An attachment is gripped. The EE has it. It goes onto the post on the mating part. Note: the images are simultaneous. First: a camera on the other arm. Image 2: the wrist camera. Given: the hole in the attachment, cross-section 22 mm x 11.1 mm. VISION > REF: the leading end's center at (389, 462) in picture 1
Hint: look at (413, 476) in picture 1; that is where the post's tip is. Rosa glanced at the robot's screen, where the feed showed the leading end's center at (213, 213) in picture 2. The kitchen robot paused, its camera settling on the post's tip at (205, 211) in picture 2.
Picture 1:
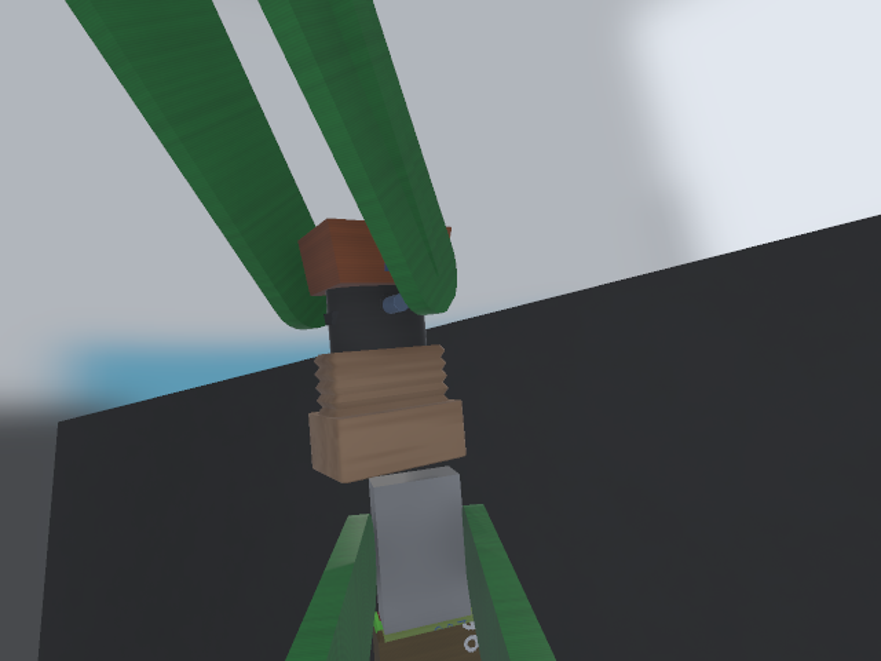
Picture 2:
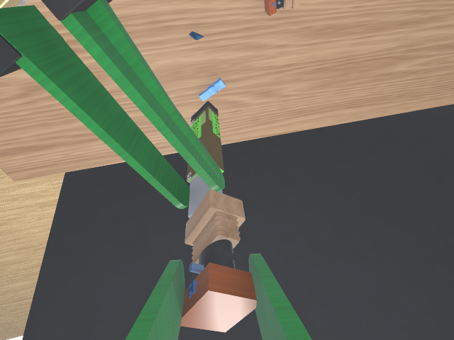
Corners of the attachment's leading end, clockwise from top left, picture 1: (310, 468), (424, 445), (468, 455), (342, 484)
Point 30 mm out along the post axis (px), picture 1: (403, 351)
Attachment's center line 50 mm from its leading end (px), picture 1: (373, 255)
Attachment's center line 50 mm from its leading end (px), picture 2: (217, 301)
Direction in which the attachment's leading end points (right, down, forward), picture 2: [-0.07, -0.61, 0.79]
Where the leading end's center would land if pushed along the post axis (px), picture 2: (213, 208)
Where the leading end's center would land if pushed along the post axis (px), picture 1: (390, 478)
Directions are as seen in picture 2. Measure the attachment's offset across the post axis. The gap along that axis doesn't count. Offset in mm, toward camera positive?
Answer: 2.9 mm
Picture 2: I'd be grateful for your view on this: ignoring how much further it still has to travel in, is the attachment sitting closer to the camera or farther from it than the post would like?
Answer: closer
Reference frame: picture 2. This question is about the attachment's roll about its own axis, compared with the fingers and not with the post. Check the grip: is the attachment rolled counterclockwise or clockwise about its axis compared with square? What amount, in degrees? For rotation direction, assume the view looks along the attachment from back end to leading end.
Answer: Clockwise, 30.8 deg
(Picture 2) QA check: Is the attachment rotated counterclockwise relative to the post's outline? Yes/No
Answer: Yes
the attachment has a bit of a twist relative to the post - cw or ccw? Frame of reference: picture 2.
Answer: ccw
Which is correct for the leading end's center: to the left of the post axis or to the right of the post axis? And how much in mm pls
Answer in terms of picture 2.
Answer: Right, 4.5 mm
